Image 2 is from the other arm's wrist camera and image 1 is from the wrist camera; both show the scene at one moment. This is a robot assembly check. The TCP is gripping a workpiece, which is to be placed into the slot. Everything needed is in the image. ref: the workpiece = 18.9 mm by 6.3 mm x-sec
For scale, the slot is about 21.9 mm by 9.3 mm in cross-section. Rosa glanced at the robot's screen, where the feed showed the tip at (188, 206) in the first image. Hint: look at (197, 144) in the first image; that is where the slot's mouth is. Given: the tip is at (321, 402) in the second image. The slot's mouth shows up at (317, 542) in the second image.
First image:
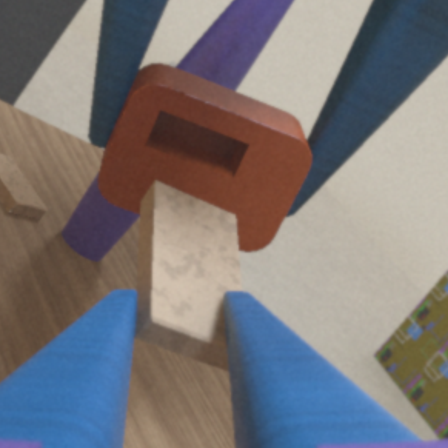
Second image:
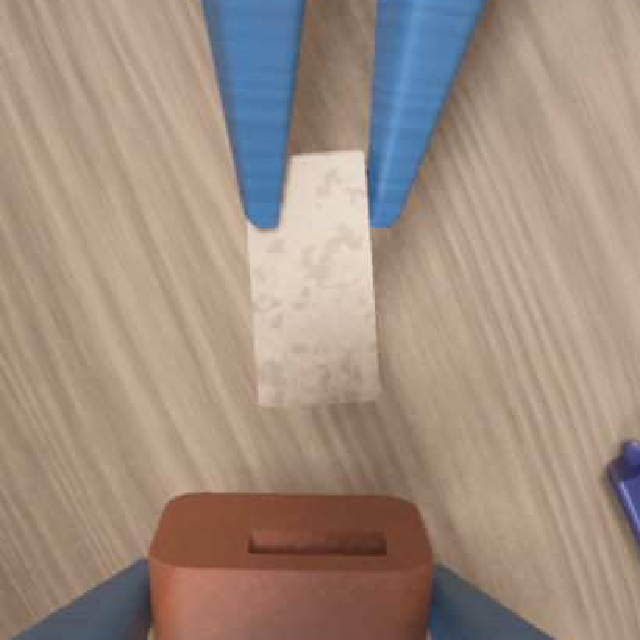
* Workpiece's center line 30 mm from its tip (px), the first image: (190, 310)
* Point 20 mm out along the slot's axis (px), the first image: (198, 182)
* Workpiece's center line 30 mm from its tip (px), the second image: (308, 213)
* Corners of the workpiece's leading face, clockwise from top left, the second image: (263, 407), (268, 404), (377, 398), (376, 401)
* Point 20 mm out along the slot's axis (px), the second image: (320, 422)
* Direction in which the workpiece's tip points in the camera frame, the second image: [0.06, 1.00, 0.06]
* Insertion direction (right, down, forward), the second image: [-0.02, 0.97, 0.25]
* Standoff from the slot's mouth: 22 mm
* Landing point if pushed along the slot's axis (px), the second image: (317, 529)
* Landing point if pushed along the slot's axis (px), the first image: (187, 164)
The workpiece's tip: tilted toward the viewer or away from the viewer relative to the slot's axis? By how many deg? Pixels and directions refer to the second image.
Toward, 11 degrees
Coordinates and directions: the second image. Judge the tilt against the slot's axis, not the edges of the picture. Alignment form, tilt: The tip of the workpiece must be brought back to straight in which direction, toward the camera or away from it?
The tip must be brought back 11° away from the camera.
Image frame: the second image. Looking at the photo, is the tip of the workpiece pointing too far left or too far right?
It's pointing too far right.
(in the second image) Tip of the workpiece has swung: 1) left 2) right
2
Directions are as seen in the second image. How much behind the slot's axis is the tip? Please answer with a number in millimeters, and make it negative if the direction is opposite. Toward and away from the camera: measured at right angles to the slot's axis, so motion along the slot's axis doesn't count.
5
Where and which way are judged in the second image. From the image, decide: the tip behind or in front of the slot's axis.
Behind
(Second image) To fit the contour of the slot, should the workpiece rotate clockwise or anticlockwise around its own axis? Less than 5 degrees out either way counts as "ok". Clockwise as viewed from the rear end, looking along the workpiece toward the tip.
Anticlockwise
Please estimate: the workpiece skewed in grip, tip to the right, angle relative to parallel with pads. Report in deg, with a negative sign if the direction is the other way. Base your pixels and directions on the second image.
1
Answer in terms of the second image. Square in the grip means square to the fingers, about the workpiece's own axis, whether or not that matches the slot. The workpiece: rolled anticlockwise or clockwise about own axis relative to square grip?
Clockwise
